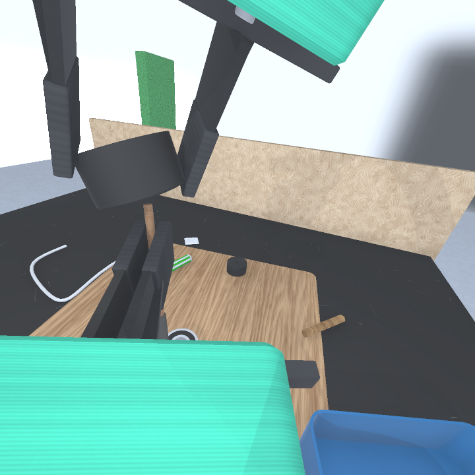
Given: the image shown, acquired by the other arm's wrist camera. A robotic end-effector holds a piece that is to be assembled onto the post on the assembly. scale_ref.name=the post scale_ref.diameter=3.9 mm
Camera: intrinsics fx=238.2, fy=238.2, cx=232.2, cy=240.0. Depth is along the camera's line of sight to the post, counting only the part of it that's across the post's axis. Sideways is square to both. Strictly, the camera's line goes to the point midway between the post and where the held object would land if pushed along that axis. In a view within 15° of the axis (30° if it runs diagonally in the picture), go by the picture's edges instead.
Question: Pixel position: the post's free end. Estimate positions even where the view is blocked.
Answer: [147, 204]
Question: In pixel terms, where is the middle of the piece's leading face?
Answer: [143, 193]
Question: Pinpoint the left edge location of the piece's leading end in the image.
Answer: [97, 207]
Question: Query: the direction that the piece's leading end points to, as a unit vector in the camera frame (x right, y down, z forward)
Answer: [0.25, 0.88, 0.41]
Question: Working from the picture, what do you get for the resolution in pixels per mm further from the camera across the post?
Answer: 0.4
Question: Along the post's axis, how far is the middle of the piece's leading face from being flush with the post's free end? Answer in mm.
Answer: 5.2 mm
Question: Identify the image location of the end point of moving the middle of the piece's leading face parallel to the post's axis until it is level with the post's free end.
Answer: [144, 204]
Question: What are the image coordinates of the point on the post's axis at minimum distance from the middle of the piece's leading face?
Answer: [146, 192]
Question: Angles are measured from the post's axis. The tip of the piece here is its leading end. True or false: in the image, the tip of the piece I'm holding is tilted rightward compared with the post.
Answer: True
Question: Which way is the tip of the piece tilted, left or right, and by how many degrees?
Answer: Right, 16 degrees
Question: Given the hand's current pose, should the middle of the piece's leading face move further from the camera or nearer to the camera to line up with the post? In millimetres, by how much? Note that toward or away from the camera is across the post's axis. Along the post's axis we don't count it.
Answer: Hard to tell from this view: somewhere between 3.0 mm nearer and 7.0 mm further. A closer look or another angle would help.
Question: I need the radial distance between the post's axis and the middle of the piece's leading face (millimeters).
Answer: 1.6
